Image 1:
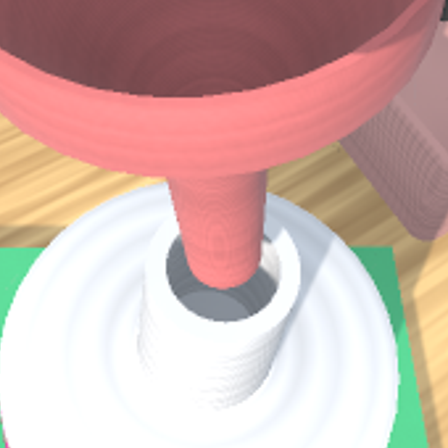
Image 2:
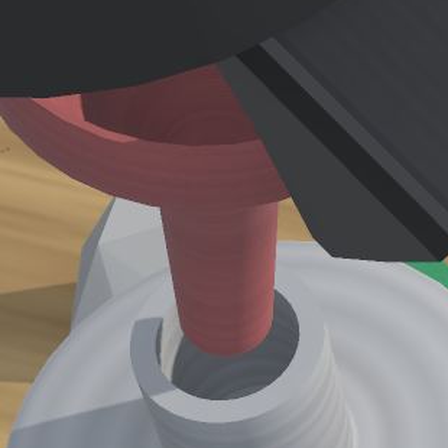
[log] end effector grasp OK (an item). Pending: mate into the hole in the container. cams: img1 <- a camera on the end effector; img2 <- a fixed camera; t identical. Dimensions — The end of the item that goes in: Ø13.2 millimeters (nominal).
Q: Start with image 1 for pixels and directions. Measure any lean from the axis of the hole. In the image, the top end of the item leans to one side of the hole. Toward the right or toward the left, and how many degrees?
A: Toward the left, 8°
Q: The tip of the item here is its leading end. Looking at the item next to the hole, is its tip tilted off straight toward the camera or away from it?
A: Its tip is tilted off away from the camera.
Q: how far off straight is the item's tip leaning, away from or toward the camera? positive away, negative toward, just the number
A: +6°
